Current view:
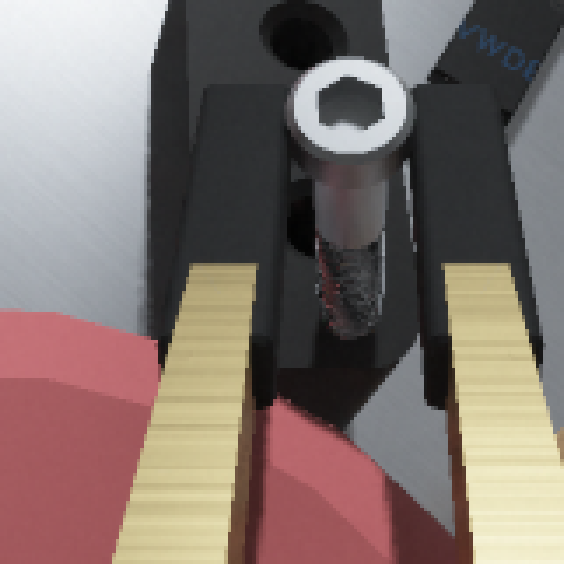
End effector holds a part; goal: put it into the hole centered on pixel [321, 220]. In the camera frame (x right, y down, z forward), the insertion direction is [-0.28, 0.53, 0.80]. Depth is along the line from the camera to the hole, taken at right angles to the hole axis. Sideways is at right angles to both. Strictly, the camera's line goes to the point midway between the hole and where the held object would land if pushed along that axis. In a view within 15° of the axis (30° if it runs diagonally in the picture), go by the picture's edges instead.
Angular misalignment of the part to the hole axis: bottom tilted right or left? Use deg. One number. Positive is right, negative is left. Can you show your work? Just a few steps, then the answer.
Bottom at (350, 311)
30 mm back along its center line: (350, 190)
If it were straight, that would be at (429, 195)
The difference has a component of 69.7 px left
At about 9.44 px/mm, that's 69.7 / 9.44 = 7.4 mm
Its back end leans asin(7.4 / 30) = 14° that way, so its bottom points right
Answer: 14
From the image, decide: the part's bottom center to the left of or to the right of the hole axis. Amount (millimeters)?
right, 9.3 mm
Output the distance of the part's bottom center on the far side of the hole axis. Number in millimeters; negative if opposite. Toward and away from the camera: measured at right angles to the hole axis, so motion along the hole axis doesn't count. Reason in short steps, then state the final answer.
Bottom at (350, 311), hole at (321, 220)
Gap along the axis ≈ 1.2 mm
Pushed straight in, it lands at (347, 315)
Its miss has a component of 66.3 px to the near side
Scale that way ≈ 6.72 px/mm
Offset = 66.3 / 6.72 = 9.9 mm
Answer: -9.9
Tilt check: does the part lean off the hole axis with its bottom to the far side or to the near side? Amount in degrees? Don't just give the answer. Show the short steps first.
Bottom at (350, 311)
30 mm back along its center line: (350, 190)
If it were straight, that would be at (429, 195)
The difference has a component of 30.9 px to the near side
At about 7.73 px/mm, that's 30.9 / 7.73 = 4.0 mm
Its back end leans asin(4.0 / 30) = 8° that way, so its bottom points to the far side
Answer: far side, 8 degrees
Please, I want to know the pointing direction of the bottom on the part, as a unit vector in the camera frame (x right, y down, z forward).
[0.00, 0.55, 0.84]
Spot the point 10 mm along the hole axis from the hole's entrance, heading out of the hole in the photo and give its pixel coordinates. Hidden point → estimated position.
(342, 183)
